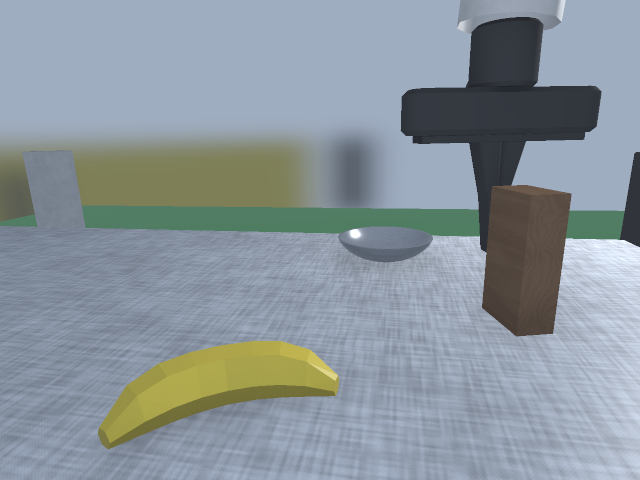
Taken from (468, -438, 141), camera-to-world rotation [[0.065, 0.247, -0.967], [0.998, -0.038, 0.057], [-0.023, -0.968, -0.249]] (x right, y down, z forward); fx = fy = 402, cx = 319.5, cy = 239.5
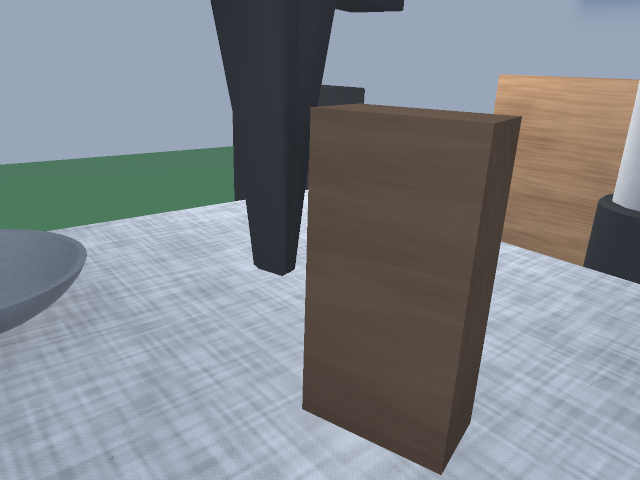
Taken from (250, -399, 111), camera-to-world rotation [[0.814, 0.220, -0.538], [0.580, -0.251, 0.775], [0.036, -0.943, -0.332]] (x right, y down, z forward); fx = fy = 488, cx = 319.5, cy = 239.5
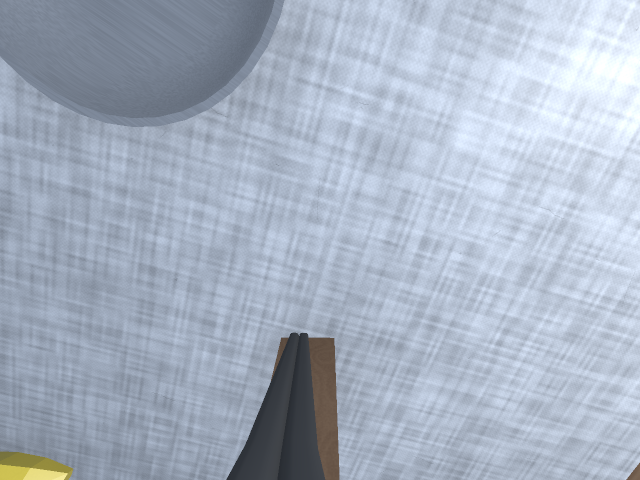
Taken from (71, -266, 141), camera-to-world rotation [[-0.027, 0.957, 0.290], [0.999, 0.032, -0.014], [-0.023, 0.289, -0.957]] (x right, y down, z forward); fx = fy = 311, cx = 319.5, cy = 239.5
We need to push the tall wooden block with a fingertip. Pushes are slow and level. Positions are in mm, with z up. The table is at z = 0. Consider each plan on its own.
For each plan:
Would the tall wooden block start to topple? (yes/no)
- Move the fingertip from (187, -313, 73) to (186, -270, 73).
yes
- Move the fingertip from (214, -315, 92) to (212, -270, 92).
yes
